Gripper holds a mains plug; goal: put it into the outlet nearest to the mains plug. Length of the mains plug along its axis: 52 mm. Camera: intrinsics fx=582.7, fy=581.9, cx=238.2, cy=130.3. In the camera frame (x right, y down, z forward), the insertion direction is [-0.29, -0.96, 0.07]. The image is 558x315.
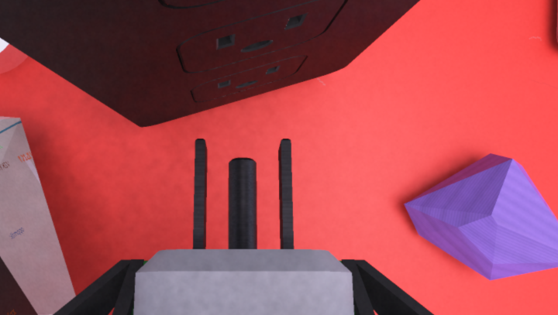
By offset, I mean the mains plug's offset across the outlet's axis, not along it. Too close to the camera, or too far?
Too close.

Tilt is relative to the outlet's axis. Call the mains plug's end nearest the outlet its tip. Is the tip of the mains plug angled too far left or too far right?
Too far right

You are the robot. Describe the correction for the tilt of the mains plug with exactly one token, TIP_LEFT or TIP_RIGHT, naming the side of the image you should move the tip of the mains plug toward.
TIP_LEFT

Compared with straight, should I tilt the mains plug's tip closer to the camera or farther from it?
Closer to the camera.

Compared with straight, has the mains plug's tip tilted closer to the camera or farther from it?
Farther from the camera.
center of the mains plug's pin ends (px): (242, 151)
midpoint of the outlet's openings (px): (258, 39)
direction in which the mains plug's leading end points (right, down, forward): [0.00, -0.96, 0.28]
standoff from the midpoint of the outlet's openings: 1.92 cm
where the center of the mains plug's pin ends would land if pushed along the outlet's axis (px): (209, 39)
